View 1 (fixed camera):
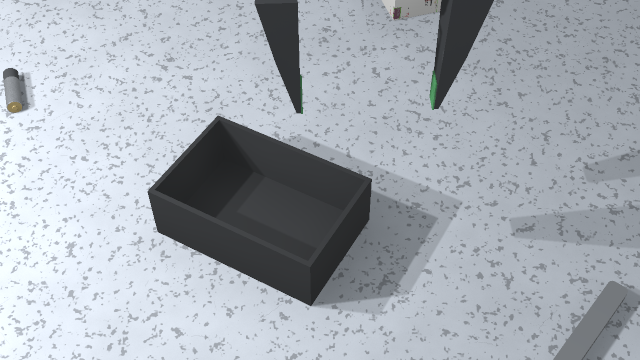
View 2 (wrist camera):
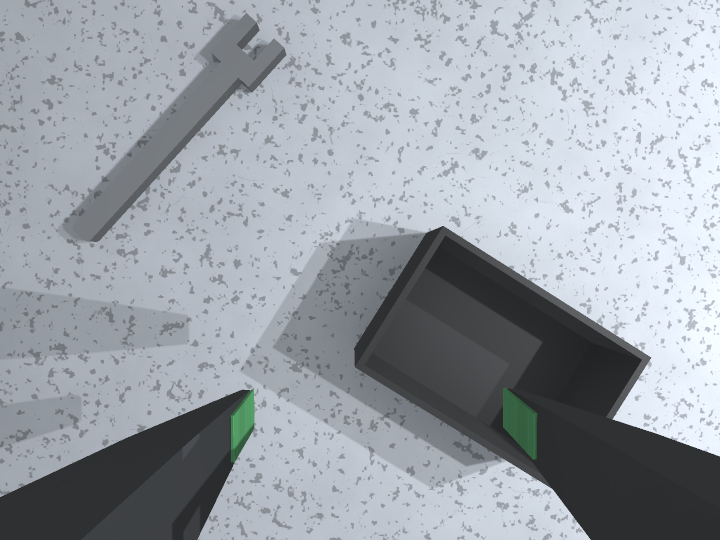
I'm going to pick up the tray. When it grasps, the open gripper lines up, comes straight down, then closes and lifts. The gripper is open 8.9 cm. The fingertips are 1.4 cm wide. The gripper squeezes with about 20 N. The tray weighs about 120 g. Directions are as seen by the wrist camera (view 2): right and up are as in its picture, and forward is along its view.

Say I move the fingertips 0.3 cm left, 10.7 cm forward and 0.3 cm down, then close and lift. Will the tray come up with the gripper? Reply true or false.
true

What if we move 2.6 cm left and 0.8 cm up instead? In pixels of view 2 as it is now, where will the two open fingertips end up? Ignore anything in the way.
(182, 387) and (431, 386)

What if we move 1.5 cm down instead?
(254, 451) and (502, 448)

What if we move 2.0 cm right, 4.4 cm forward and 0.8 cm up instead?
(321, 358) and (510, 357)

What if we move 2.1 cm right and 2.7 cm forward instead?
(320, 386) and (528, 385)
